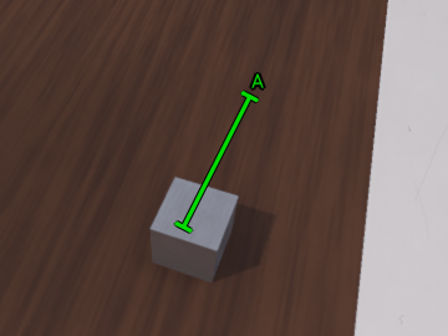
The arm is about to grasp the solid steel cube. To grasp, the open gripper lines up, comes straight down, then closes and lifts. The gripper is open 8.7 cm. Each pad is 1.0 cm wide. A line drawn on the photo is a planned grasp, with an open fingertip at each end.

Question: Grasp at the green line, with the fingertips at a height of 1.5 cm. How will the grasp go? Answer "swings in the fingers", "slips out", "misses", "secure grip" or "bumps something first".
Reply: bumps something first
